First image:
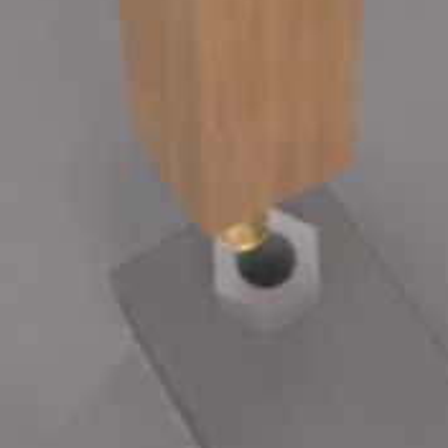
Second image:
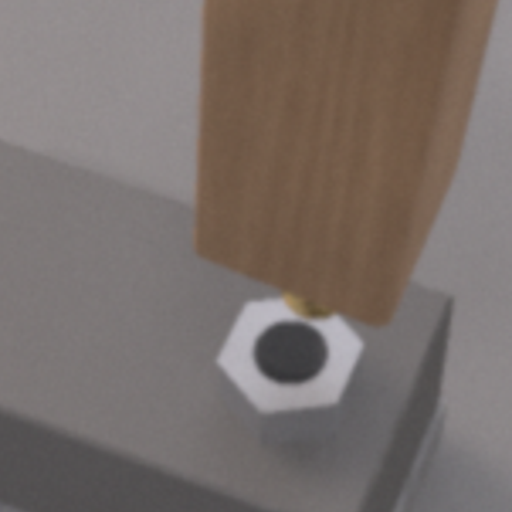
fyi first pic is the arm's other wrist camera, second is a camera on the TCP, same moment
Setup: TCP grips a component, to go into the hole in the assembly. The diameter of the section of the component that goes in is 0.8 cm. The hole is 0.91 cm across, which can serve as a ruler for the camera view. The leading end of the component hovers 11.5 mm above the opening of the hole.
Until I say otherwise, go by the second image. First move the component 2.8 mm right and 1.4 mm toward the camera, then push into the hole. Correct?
Not yet. That move goes the wrong way. Swing the component's back end 3 deg left and 9 deg away from the camera, pivoting on its lower end. Shift the component 2.8 mm left and 1.4 mm toward the camera. Then guide it straight in.
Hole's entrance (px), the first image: (266, 259)
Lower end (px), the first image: (240, 226)
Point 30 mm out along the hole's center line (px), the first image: (255, 175)
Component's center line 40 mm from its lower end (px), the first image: (237, 52)
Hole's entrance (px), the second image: (290, 352)
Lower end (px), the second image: (315, 291)
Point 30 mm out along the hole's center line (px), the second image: (291, 207)
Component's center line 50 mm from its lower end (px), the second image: (349, 65)
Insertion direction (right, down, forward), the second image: [-0.07, 0.59, 0.80]
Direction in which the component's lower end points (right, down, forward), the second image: [-0.12, 0.46, 0.88]
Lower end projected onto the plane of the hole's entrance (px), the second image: (314, 342)
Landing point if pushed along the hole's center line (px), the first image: (245, 256)
